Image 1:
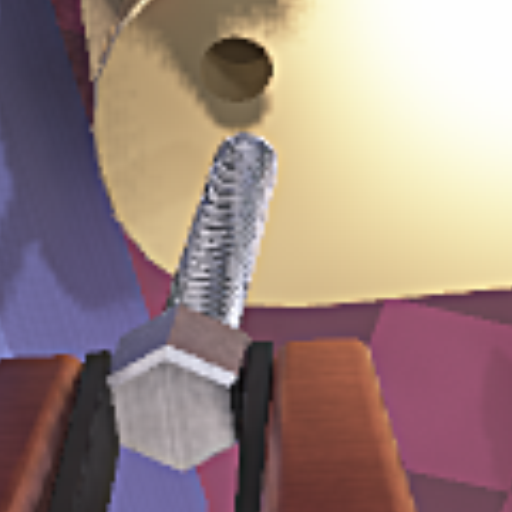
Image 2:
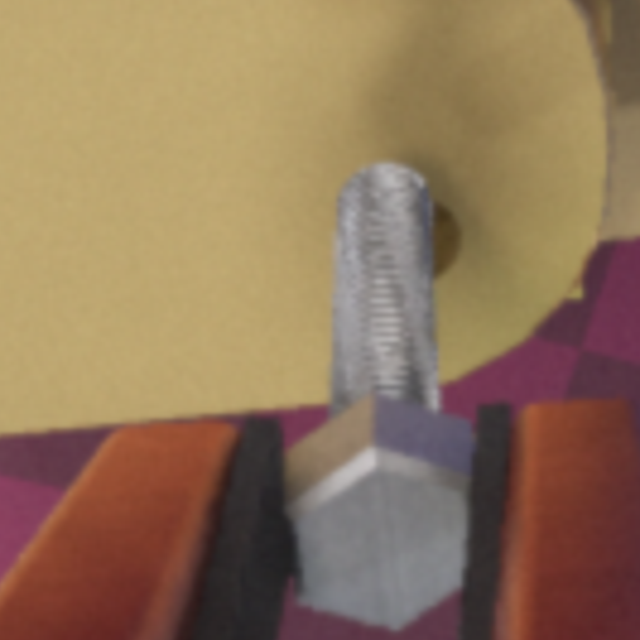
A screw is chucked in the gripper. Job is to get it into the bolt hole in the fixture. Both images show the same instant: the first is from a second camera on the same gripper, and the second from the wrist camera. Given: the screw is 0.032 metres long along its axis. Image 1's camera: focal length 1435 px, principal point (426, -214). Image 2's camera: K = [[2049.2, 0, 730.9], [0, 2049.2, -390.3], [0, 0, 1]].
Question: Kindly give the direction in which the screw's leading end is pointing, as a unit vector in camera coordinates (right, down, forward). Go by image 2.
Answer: [-0.17, -0.25, 0.95]
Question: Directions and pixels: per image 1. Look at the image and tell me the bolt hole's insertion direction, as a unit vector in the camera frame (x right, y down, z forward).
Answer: [-0.06, -0.31, 0.95]
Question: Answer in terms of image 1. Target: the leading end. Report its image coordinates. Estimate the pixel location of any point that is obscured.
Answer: (247, 159)
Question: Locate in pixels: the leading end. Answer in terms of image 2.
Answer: (383, 201)
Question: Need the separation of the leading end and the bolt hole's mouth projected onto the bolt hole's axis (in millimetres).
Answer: 5.5 mm
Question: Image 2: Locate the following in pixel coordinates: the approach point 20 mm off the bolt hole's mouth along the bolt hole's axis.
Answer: (381, 428)
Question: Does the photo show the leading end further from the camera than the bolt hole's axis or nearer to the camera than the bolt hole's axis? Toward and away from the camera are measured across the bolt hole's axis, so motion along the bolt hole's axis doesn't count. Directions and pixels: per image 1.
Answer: Further
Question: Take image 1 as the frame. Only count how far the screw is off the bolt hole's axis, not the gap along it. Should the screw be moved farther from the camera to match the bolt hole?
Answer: No
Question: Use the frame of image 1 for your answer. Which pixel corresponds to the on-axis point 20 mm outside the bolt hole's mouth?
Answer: (221, 193)
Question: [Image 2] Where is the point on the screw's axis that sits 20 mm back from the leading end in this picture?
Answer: (384, 393)
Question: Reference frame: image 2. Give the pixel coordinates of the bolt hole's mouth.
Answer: (411, 240)
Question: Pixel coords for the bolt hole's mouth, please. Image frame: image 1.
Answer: (236, 69)
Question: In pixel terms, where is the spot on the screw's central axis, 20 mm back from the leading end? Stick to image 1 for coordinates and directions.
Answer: (206, 301)
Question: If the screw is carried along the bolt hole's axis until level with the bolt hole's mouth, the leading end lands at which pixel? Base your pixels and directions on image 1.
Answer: (250, 127)
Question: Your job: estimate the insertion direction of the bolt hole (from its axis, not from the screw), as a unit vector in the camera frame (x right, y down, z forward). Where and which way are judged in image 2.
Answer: [-0.06, -0.25, 0.97]
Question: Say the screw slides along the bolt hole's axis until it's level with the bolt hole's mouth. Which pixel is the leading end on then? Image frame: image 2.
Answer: (391, 158)
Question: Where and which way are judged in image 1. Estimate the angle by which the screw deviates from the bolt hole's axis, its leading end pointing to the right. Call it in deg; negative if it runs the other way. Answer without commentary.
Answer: 6
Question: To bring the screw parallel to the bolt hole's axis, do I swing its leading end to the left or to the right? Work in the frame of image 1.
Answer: Left
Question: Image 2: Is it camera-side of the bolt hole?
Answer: Yes.
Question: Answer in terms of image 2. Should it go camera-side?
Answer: No.
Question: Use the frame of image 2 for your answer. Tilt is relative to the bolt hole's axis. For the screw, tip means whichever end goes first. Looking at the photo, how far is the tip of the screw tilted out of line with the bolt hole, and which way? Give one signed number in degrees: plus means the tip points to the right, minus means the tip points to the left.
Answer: -6°
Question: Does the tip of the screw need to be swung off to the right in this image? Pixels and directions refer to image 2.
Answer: Yes.
